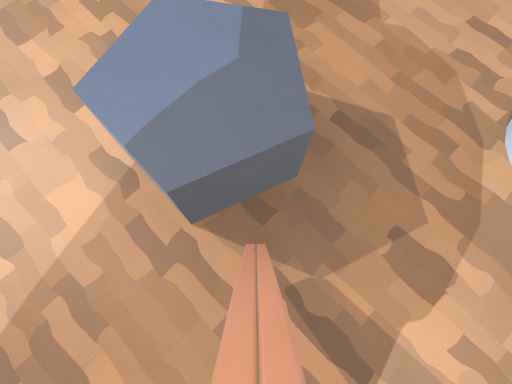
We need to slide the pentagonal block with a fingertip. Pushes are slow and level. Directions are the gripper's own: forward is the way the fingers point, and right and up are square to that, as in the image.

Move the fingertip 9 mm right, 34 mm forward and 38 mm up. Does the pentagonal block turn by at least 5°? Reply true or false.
true
